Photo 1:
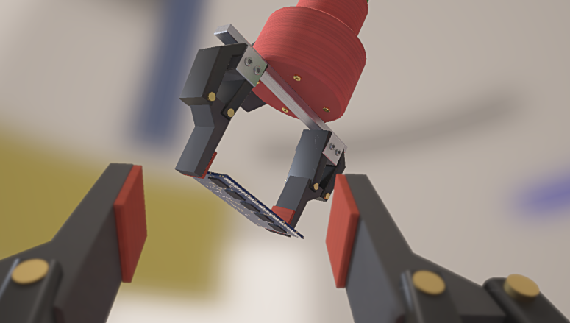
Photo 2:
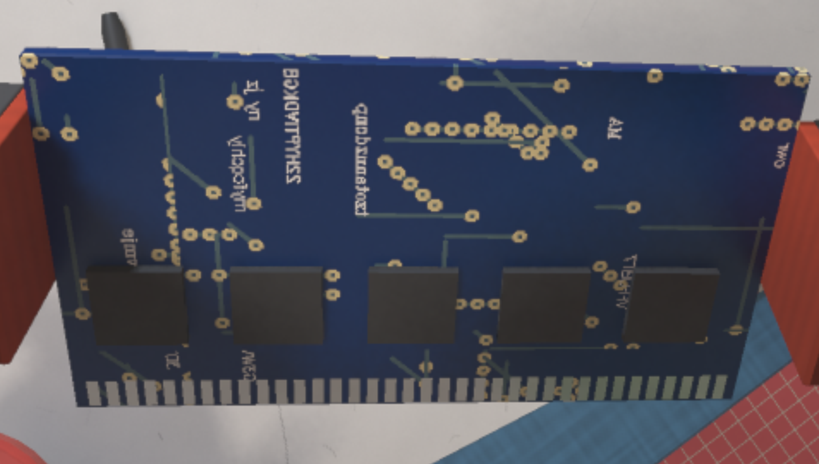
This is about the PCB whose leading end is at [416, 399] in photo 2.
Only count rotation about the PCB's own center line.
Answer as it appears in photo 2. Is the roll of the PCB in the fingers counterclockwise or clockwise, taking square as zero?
counterclockwise

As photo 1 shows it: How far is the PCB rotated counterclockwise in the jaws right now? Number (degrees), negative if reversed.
-3

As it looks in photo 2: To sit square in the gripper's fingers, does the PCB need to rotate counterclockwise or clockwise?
clockwise
